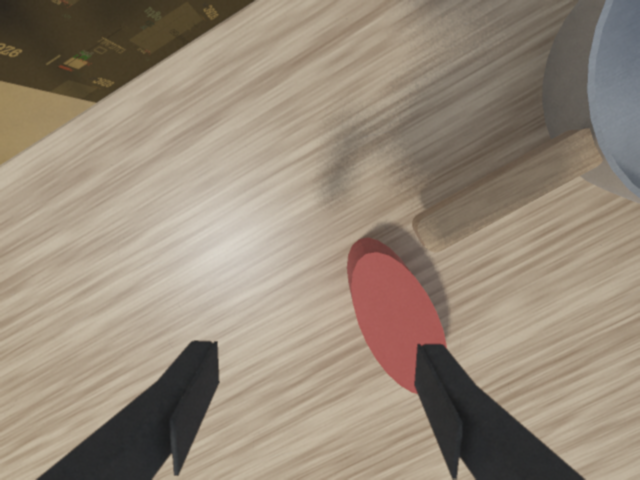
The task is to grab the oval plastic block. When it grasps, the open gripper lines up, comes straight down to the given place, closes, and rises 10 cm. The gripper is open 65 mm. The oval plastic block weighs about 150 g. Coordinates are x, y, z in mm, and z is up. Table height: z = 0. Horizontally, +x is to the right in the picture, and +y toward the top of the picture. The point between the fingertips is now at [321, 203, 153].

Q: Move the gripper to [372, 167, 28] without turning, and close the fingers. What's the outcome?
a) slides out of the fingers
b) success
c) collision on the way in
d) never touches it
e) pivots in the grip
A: b

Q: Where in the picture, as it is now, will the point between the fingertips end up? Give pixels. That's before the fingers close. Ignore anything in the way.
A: [394, 313]

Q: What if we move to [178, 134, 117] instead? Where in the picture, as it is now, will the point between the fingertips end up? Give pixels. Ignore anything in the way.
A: [6, 457]

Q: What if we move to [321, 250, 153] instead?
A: [317, 223]

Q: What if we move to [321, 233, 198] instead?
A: [315, 340]
